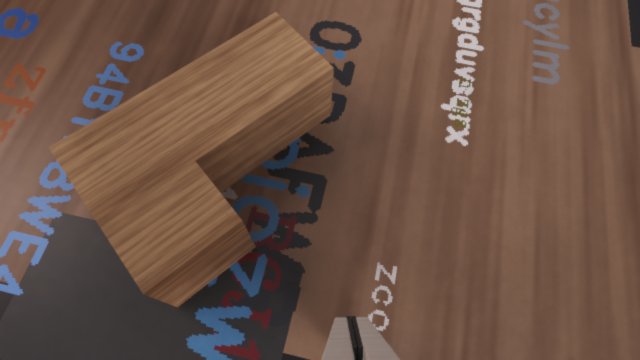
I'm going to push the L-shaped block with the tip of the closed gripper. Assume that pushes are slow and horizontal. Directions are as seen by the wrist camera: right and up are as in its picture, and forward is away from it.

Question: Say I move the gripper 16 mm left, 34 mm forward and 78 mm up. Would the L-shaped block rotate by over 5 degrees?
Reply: Yes

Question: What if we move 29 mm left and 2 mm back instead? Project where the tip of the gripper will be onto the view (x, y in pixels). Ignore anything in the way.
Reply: (241, 341)
